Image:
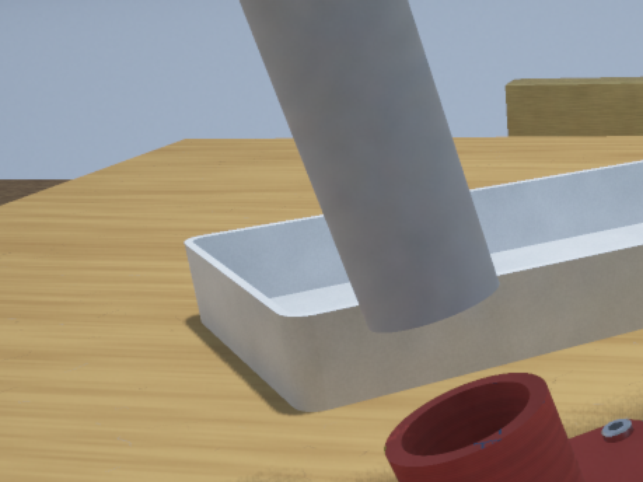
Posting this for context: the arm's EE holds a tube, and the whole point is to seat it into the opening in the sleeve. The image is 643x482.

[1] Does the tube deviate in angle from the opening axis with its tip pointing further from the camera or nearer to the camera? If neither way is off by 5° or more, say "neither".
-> neither

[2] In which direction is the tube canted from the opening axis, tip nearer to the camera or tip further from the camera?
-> nearer

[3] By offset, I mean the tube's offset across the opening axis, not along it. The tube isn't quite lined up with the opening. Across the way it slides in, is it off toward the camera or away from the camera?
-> toward

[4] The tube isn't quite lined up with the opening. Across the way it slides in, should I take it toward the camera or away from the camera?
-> away

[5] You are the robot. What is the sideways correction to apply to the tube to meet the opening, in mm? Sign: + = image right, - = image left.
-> -2.2 mm

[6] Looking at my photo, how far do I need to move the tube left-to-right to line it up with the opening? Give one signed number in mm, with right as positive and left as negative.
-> -2.2 mm

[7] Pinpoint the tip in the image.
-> [433, 304]

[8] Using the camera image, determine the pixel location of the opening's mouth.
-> [465, 417]

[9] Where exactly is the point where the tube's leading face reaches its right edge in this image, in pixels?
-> [498, 280]

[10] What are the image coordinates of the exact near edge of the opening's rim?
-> [475, 442]

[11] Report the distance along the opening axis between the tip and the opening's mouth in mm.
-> 16.5 mm

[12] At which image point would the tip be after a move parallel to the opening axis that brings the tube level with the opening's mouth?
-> [483, 417]

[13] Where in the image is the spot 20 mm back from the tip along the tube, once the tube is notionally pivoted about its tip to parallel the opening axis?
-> [363, 145]
